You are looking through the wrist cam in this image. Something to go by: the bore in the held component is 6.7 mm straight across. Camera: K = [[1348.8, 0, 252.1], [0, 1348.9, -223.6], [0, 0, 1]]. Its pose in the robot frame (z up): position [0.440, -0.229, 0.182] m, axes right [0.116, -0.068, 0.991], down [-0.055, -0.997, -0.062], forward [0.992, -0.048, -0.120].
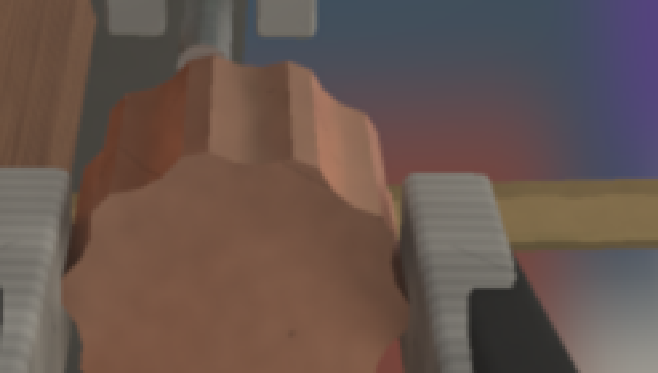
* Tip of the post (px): x=203, y=68
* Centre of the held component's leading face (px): x=236, y=192
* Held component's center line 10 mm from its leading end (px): x=235, y=251
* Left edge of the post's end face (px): x=177, y=66
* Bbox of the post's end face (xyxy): [177, 44, 229, 91]
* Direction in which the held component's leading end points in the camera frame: [0.00, -0.28, 0.96]
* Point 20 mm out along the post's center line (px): x=196, y=158
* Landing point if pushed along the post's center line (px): x=240, y=70
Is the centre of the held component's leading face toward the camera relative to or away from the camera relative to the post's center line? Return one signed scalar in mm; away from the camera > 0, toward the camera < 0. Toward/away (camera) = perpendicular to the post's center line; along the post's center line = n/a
0.0
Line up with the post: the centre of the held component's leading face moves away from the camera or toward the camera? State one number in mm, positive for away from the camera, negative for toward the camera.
0.0
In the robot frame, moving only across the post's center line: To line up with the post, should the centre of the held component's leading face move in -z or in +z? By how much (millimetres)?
4.4 mm -z
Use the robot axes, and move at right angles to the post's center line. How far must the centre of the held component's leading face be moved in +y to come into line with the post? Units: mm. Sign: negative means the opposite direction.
+0.6
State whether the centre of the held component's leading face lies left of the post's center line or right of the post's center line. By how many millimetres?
4.5 mm right
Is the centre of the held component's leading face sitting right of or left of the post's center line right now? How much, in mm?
4.5 mm right
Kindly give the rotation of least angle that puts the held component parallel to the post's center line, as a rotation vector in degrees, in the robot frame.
[0, 0, 0]
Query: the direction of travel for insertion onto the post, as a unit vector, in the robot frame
[0.97, 0.24, -0.09]
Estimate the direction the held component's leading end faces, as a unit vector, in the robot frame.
[0.97, 0.24, -0.10]
